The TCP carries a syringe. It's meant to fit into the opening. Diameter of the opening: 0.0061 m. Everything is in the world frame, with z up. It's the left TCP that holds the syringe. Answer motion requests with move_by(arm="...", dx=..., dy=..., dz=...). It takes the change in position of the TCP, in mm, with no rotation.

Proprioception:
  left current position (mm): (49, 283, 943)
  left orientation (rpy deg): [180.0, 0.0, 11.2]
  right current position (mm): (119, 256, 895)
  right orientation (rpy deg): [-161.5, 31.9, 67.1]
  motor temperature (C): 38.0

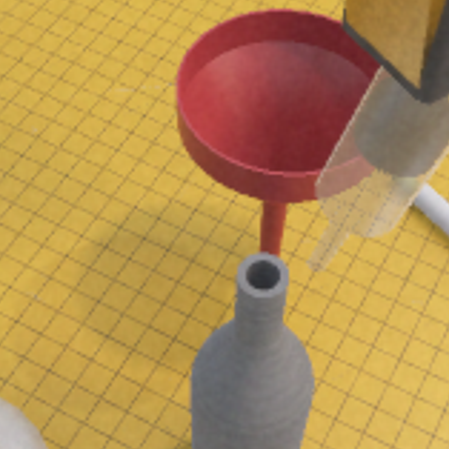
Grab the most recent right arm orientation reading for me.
[-161.5, 31.9, 67.1]

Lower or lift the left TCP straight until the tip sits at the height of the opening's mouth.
move_by(arm="left", dx=0, dy=0, dz=-16)
